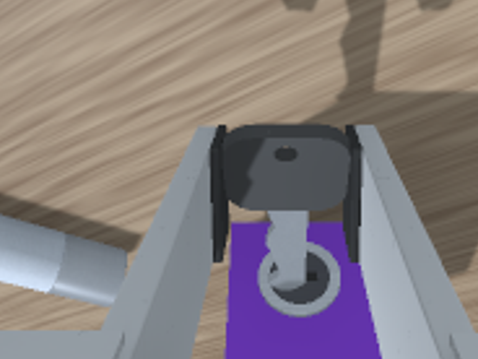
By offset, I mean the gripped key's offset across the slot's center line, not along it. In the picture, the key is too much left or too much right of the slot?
Too much left
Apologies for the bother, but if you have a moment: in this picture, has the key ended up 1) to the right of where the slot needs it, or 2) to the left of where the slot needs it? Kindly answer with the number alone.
2
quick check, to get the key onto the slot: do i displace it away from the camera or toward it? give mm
away from the camera, 6 mm
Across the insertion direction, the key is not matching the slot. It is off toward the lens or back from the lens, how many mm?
Toward the lens, 6 mm.
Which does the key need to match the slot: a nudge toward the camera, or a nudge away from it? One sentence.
It needs a nudge away from the camera.
